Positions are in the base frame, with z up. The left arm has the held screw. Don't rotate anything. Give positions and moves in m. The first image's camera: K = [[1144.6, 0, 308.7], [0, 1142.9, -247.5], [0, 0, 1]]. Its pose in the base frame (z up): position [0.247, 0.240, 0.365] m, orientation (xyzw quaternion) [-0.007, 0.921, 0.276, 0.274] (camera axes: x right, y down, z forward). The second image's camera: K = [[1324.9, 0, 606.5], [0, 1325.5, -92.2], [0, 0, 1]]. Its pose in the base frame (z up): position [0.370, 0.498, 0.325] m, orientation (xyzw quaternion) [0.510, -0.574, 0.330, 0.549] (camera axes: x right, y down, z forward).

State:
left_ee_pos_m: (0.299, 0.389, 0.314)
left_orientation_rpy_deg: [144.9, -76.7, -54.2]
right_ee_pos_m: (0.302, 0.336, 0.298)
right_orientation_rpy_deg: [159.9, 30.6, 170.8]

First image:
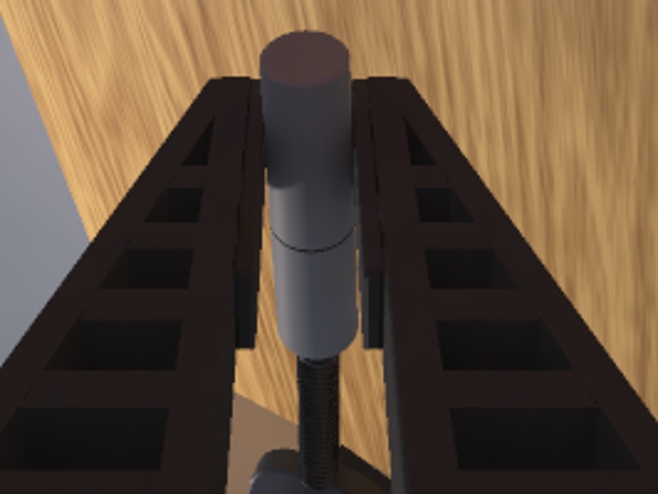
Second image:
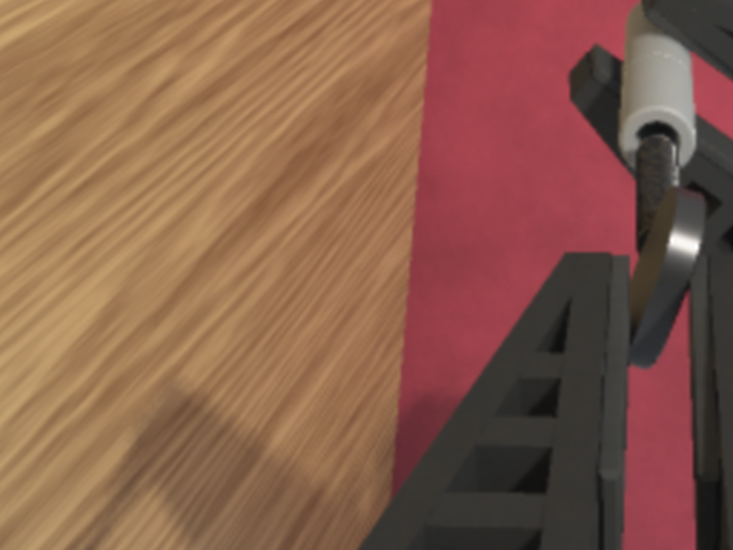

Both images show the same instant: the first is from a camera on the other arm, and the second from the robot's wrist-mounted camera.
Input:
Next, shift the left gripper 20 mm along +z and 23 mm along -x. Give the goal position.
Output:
(0.276, 0.389, 0.334)
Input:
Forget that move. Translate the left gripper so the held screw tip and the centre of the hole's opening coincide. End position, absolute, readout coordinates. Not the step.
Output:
(0.299, 0.386, 0.313)
